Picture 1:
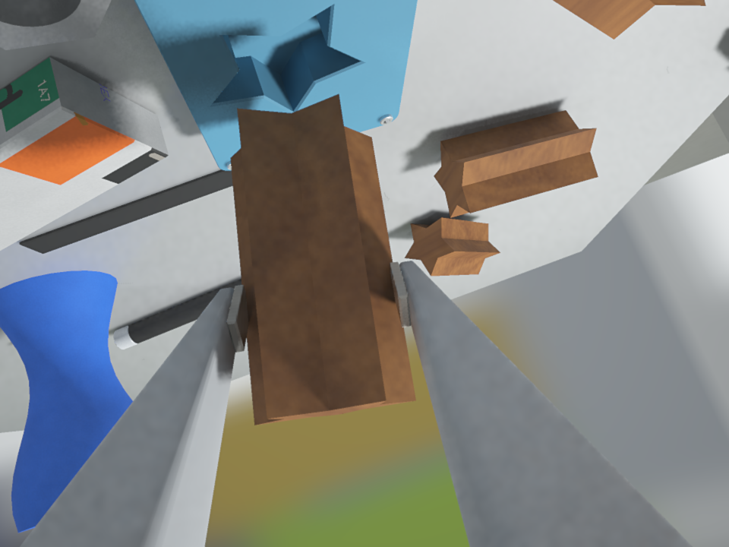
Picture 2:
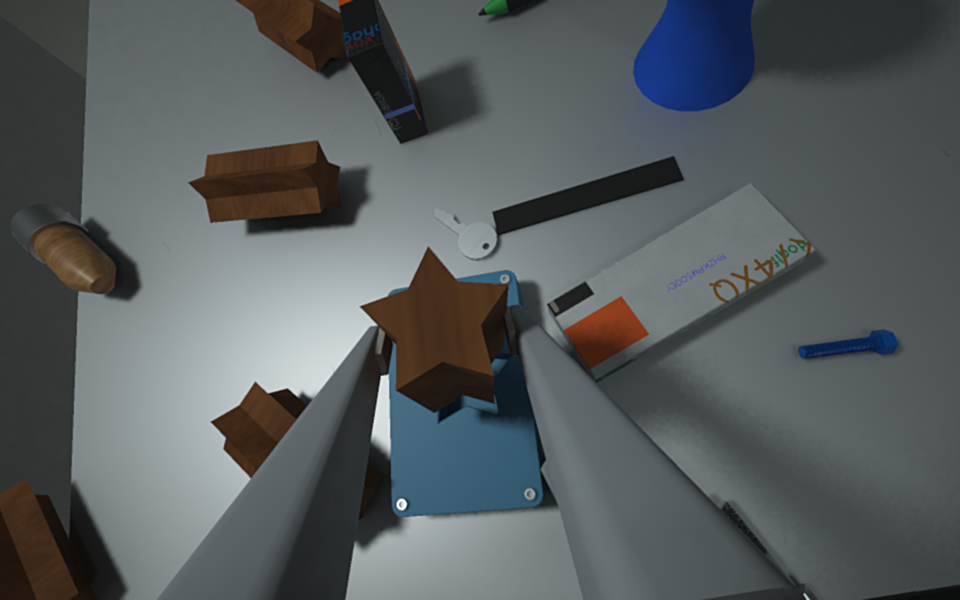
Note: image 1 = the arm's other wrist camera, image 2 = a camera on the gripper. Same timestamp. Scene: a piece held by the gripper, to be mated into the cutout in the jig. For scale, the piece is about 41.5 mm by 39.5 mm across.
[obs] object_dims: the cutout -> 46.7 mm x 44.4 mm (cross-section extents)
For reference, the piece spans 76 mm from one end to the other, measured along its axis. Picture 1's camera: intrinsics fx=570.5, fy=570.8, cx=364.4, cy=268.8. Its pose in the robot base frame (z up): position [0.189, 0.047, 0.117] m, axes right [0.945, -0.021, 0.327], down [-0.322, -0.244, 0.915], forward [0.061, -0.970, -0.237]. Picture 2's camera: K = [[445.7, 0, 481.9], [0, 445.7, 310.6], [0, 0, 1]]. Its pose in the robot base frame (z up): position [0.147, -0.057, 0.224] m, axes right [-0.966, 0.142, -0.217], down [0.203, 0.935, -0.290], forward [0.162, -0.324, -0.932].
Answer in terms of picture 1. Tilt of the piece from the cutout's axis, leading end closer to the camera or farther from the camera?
Farther
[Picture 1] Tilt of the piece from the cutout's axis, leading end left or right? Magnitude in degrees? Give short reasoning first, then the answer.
Leading end at [297, 136]
50 mm back along its center line: [320, 310]
If it were straight, that would be at [356, 302]
The difference has a component of 36.0 px left
At about 3.9 px/mm, that's 36.0 / 3.9 = 9.2 mm
Its tail end leans asin(9.2 / 50) = 11° that way, so its leading end points right
Answer: 11° right
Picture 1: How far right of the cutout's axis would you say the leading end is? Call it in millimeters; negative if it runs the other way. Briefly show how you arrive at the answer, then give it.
Leading end at [297, 136], cutout at [286, 68]
Gap along the axis ≈ 21.4 mm
Pushed straight in, it lands at [275, 72]
Its miss has a component of 10.9 px left
Scale that way ≈ 3.47 px/mm
Offset = 10.9 / 3.47 = 3.1 mm
Answer: -3.1
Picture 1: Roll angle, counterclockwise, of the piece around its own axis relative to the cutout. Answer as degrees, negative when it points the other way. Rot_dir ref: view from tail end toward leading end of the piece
3
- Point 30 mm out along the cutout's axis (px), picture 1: [318, 159]
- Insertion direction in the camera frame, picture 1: [-0.33, -0.91, 0.24]
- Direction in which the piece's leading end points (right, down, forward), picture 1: [-0.15, -0.95, 0.27]
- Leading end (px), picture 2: [459, 367]
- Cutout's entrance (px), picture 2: [464, 376]
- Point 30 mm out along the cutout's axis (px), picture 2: [446, 365]
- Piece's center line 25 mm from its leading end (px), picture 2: [453, 355]
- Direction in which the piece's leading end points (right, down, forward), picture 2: [0.03, 0.30, 0.95]
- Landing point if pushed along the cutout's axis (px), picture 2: [471, 375]
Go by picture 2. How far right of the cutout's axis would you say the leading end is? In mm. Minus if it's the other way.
3.1
